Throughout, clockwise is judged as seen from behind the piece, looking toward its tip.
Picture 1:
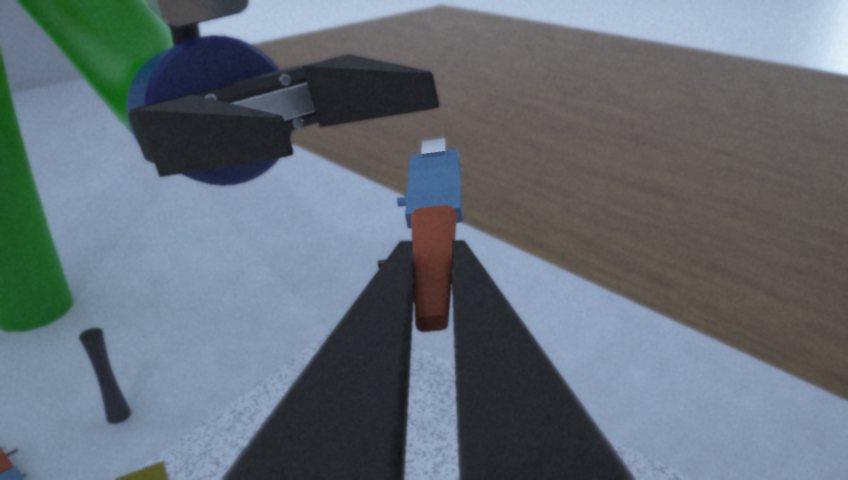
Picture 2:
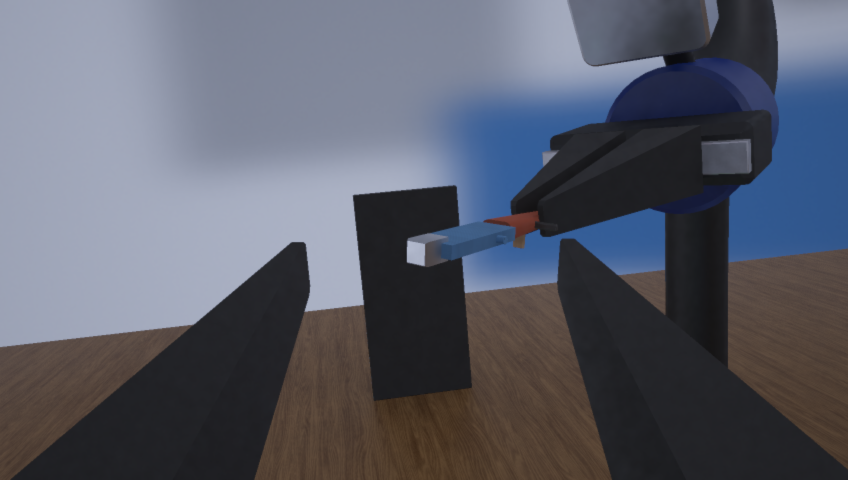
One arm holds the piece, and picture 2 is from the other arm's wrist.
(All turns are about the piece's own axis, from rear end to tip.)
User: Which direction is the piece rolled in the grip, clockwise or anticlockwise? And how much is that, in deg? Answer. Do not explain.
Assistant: 7° anticlockwise
